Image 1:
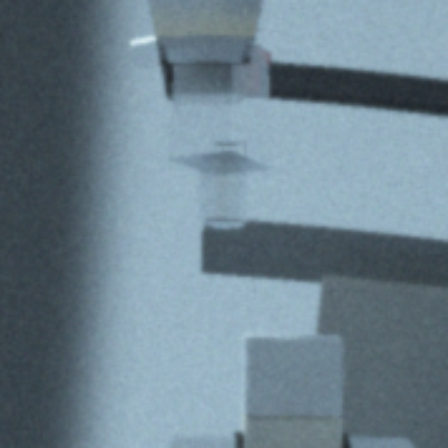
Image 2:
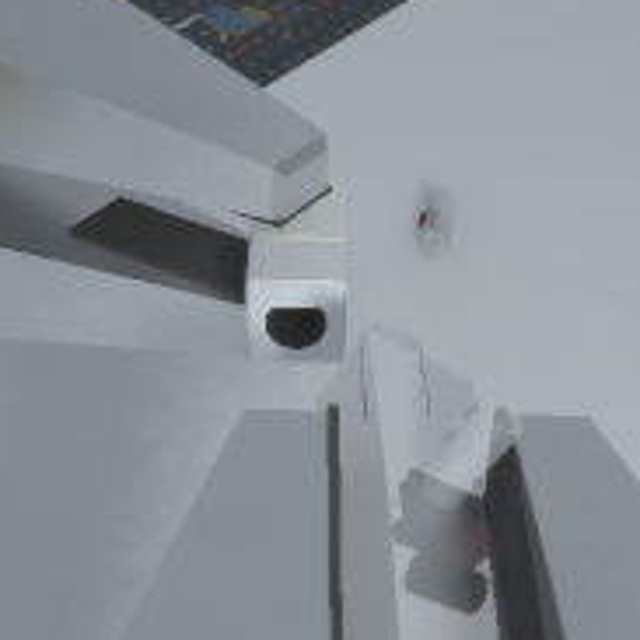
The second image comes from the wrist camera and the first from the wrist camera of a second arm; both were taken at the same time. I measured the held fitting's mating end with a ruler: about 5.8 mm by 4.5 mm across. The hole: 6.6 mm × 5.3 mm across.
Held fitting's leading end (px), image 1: [221, 225]
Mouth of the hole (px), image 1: [290, 334]
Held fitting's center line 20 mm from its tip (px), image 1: [222, 68]
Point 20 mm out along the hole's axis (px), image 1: [290, 157]
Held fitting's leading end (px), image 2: [388, 340]
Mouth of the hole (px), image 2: [296, 323]
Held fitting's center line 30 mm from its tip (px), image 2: [416, 573]
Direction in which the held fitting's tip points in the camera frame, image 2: [-0.02, -0.68, 0.73]
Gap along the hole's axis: 13.3 mm
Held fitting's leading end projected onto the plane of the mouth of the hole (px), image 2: [382, 264]
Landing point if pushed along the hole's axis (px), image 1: [221, 335]

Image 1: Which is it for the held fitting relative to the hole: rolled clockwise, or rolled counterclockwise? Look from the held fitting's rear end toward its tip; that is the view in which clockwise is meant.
Clockwise

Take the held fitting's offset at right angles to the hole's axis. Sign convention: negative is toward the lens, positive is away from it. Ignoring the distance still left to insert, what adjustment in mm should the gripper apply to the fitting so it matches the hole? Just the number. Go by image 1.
-8.4

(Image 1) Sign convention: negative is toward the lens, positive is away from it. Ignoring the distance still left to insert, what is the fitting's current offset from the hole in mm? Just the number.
8.4

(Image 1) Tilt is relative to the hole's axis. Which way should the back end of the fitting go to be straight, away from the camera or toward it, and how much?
Toward the camera, 2 degrees.

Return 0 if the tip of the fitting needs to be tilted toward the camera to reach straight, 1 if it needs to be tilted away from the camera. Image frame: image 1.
1
